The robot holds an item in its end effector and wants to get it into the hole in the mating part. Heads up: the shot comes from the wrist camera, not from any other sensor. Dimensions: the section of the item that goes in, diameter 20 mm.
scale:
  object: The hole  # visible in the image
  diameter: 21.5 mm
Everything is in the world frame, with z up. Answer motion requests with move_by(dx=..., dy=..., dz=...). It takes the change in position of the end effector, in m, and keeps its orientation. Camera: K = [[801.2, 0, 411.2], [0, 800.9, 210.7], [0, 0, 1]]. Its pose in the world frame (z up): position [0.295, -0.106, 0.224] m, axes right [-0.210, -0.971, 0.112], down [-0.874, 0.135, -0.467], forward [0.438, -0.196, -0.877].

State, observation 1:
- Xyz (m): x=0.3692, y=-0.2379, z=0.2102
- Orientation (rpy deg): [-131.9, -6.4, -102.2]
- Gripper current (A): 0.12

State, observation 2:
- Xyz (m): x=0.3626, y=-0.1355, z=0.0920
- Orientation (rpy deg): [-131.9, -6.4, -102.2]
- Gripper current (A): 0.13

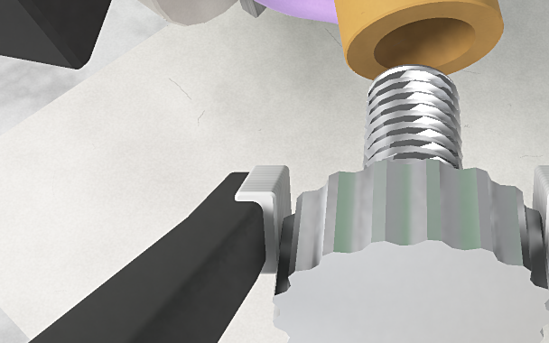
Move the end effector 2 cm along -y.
move_by(dx=0.0000, dy=-0.0200, dz=0.0000)
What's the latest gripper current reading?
0.13 A
